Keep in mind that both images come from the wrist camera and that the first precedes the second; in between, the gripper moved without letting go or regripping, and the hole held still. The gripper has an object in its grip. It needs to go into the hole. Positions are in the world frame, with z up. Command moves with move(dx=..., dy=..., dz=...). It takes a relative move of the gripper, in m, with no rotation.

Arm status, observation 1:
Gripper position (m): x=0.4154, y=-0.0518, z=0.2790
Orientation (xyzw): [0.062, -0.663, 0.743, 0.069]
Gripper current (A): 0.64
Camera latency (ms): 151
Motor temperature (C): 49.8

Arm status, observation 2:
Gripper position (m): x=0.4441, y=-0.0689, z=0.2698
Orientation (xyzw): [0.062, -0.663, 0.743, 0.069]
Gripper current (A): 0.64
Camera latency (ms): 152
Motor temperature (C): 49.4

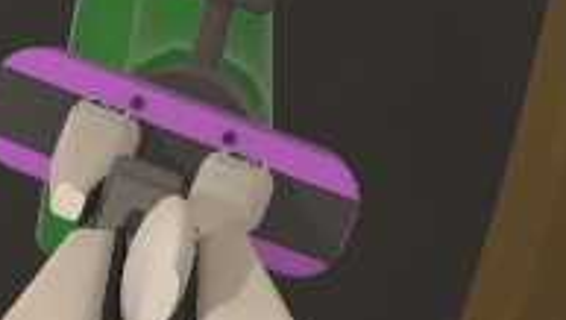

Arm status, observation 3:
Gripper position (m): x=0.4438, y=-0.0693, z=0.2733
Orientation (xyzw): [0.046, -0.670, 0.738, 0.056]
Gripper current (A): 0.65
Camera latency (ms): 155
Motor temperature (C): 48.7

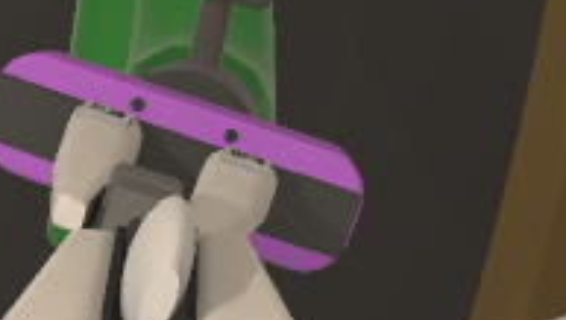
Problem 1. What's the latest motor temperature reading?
48.7 C
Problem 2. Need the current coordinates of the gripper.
x=0.4438, y=-0.0693, z=0.2733
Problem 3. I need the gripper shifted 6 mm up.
move(dx=0.0000, dy=0.0000, dz=0.0060)
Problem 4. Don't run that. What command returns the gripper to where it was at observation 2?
move(dx=0.0003, dy=0.0004, dz=-0.0035)
